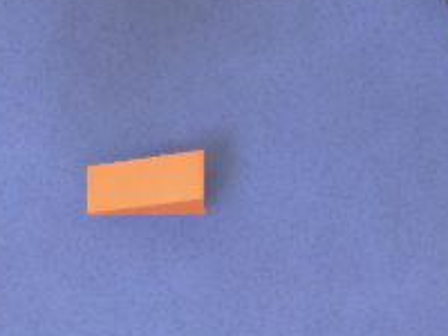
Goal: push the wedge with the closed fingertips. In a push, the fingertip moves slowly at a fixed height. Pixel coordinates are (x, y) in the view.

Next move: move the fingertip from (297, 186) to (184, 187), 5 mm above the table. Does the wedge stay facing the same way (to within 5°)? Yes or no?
Yes
